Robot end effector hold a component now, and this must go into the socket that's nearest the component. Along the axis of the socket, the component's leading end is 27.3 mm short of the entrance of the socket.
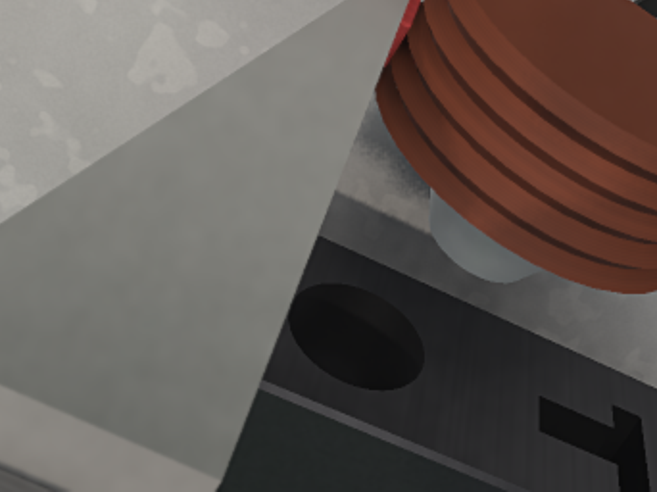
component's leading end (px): (478, 240)
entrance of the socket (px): (358, 334)
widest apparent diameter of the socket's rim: 146 px
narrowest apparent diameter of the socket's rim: 92 px
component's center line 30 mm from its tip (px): (582, 94)
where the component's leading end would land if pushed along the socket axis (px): (399, 368)
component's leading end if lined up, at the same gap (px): (434, 205)

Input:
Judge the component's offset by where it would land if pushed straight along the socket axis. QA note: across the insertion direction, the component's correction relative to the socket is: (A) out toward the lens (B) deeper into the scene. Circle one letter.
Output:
B

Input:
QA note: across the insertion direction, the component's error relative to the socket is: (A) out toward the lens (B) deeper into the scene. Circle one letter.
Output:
A

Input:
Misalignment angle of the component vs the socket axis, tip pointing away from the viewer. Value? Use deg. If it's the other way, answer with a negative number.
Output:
2.8

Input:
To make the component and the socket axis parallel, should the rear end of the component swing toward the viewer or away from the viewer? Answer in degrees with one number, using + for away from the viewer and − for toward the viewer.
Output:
2.8

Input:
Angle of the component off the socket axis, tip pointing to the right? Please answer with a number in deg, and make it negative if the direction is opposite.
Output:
-3.4

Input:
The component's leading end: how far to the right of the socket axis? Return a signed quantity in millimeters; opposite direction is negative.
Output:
9

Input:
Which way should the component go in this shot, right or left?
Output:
It should go left.
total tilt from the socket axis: 4.4 degrees
